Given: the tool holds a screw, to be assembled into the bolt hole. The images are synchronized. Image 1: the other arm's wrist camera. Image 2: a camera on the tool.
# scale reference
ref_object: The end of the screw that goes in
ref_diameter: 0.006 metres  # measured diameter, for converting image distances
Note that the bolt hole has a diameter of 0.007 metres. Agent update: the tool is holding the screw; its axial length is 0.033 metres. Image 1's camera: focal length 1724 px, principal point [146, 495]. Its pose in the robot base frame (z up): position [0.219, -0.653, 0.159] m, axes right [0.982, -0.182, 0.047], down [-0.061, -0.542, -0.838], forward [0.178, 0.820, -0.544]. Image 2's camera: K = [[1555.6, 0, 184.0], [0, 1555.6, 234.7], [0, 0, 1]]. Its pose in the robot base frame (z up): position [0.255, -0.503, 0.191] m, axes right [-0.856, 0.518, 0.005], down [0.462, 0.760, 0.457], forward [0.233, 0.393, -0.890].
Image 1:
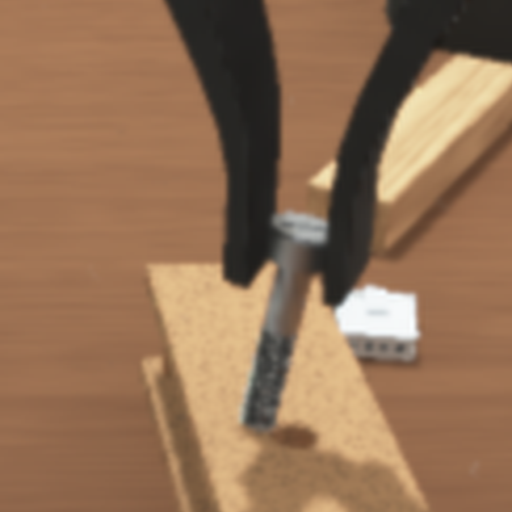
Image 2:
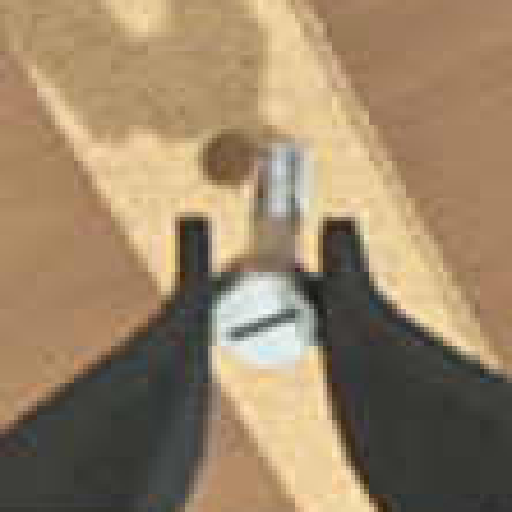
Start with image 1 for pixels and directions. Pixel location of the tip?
[256, 422]
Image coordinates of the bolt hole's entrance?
[295, 434]
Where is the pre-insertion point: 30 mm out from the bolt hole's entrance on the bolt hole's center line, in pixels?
[315, 256]
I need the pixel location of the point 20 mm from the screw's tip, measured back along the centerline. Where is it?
[286, 306]
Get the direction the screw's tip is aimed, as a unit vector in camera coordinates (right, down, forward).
[-0.19, 0.85, 0.49]
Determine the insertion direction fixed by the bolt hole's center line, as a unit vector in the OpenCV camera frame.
[-0.05, 0.84, 0.54]
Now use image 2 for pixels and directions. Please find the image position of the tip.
[282, 162]
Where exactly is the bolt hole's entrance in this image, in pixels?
[228, 160]
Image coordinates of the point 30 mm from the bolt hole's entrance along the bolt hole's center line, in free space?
[237, 284]
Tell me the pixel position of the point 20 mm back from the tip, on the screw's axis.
[271, 255]
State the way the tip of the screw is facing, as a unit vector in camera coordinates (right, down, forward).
[0.11, -0.54, 0.84]
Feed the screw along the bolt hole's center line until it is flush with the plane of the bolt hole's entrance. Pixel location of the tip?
[282, 160]
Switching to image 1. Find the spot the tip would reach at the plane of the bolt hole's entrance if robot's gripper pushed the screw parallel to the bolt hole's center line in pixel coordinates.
[256, 426]
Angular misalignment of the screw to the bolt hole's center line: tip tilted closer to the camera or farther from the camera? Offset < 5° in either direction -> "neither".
neither
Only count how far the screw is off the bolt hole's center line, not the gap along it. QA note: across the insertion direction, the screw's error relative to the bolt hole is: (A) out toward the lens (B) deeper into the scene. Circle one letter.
B
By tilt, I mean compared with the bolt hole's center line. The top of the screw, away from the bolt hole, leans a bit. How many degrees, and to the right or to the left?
8° to the right
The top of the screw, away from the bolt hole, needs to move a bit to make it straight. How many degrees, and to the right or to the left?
8° to the left
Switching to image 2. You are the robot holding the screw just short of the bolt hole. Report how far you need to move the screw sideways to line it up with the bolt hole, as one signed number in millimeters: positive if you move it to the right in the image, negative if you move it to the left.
-6 mm
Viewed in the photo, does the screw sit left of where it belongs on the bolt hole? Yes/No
No
